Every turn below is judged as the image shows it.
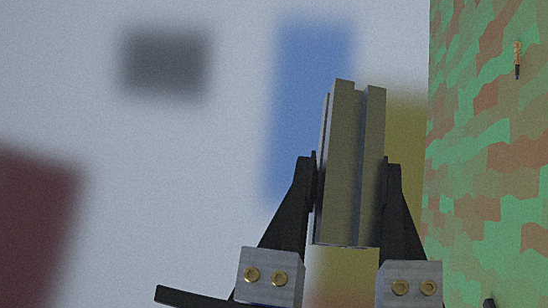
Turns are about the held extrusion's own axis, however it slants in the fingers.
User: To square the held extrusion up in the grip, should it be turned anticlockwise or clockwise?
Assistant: Anticlockwise
